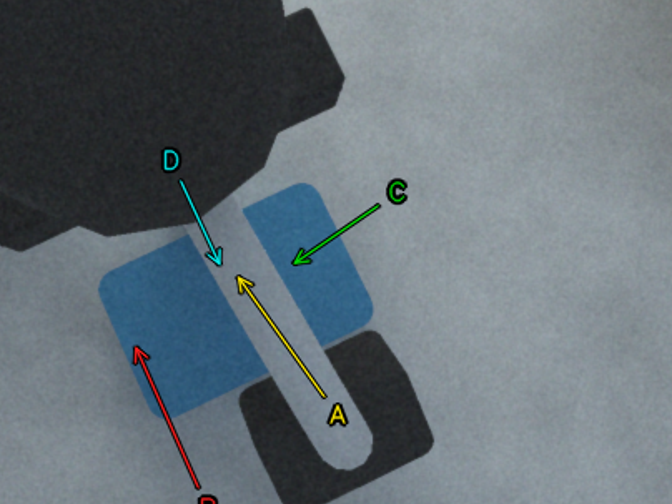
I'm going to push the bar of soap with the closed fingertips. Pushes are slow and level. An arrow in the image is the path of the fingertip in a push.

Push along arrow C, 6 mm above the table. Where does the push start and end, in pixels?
From [378, 205] to [294, 263]

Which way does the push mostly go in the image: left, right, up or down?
left

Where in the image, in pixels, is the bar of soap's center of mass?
[236, 300]

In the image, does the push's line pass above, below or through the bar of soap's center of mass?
Through it

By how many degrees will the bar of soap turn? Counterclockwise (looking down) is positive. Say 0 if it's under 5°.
0
